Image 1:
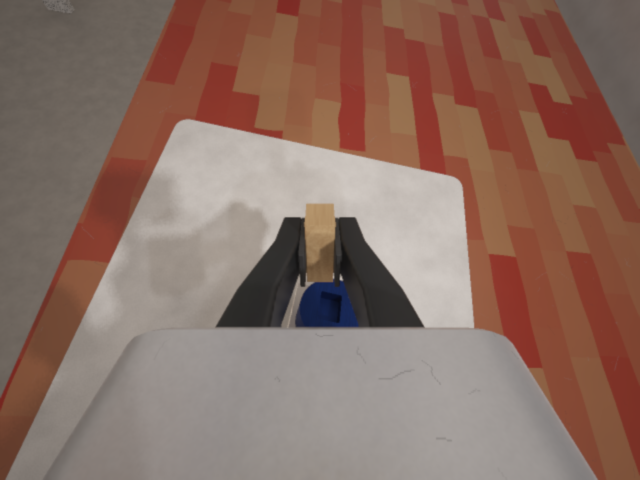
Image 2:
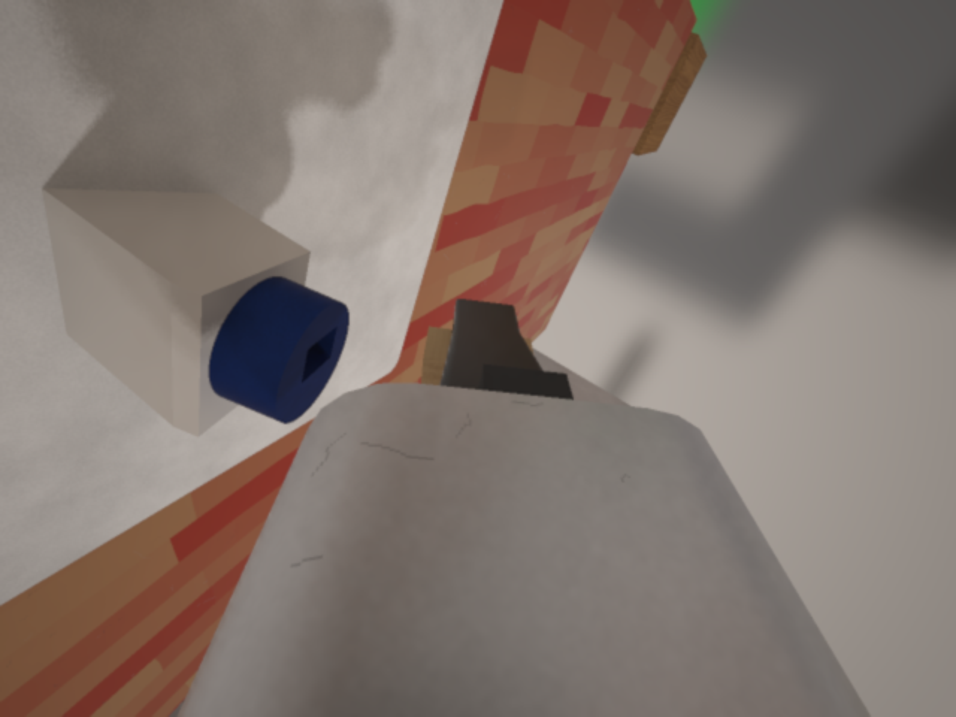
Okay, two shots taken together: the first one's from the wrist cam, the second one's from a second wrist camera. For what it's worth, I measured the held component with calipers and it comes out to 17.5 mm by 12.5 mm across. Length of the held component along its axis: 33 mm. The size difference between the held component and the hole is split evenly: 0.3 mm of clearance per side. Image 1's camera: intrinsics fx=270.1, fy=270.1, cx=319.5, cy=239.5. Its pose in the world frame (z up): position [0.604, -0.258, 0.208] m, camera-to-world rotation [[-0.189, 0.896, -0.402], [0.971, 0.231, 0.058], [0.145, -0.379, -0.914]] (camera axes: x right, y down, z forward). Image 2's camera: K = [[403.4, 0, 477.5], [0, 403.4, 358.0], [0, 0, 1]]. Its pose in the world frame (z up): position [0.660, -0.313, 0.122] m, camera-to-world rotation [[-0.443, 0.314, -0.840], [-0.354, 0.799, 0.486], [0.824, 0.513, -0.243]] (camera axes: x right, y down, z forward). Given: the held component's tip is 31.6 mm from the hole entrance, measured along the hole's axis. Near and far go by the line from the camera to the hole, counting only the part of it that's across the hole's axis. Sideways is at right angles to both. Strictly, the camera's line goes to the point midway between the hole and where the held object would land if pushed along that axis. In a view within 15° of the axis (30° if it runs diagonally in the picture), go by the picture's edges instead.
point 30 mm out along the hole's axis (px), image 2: (406, 390)

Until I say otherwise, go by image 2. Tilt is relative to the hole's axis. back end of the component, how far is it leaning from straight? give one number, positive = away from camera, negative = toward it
+2°

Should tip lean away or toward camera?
away
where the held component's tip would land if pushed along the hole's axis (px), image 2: (330, 317)

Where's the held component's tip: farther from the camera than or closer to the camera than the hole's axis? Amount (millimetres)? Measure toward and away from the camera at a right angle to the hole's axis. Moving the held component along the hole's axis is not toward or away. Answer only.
closer, 5.5 mm

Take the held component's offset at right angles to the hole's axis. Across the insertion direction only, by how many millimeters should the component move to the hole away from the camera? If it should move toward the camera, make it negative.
+5.5 mm
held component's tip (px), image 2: (424, 357)
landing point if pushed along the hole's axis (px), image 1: (309, 298)
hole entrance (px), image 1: (330, 306)
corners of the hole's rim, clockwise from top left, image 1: (321, 290), (342, 295), (339, 323), (317, 318)

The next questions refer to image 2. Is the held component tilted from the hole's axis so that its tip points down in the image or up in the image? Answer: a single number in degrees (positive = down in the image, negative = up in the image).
+17

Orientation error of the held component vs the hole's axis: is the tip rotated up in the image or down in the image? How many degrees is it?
down, 17 degrees
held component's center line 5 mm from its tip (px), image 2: (440, 359)

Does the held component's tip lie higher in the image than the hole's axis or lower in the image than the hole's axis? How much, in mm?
higher, 11.8 mm

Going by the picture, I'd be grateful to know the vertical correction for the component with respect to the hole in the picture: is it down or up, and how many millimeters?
Down, 11.8 mm
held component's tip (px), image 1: (320, 269)
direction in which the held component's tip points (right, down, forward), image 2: [-0.99, -0.11, -0.08]
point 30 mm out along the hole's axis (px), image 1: (343, 280)
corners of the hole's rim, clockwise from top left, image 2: (307, 349), (337, 325), (330, 357), (301, 383)

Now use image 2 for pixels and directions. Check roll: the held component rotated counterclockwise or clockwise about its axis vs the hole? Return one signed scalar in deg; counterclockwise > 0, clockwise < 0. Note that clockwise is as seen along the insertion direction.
+7
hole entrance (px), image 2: (320, 353)

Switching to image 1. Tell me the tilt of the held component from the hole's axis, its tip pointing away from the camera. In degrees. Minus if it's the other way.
-9

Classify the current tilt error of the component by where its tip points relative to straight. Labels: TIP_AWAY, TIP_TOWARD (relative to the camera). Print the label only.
TIP_TOWARD
